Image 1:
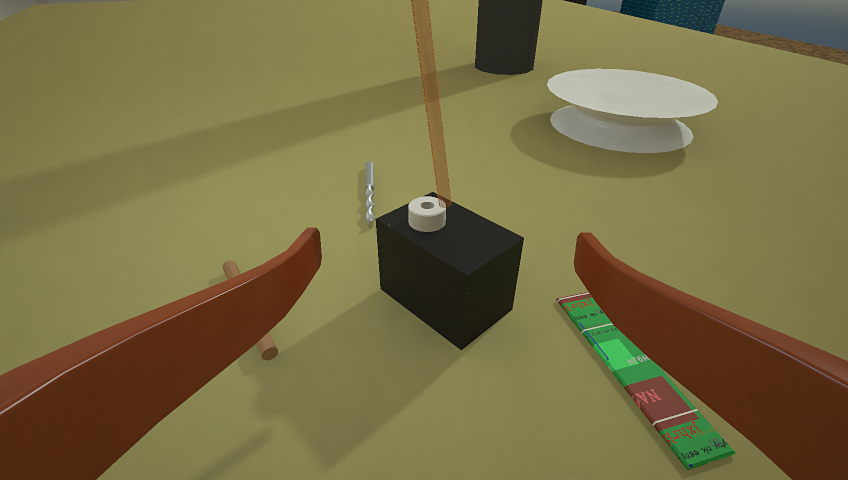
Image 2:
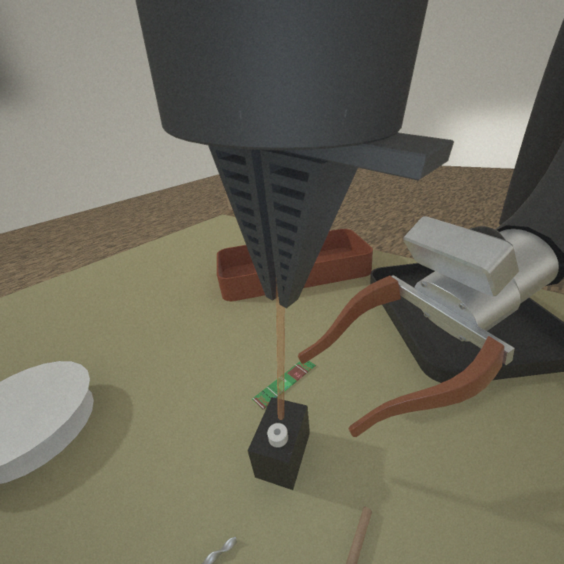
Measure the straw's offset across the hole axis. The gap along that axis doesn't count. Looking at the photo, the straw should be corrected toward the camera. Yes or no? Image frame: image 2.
Yes

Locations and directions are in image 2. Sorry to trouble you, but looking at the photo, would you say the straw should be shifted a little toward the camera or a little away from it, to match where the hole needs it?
toward

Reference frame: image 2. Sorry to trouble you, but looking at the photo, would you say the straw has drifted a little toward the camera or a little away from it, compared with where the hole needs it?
away

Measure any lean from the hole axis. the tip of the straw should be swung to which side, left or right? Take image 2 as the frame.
right

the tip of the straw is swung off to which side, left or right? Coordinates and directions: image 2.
left

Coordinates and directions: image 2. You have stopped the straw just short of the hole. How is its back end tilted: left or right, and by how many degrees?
Right, 5°

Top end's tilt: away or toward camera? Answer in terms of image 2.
toward

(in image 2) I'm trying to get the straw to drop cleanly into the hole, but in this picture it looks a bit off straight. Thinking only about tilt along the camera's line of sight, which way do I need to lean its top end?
Away from the camera

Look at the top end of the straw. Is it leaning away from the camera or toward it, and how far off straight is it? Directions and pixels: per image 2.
Toward the camera, 7 degrees

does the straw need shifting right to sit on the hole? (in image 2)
no
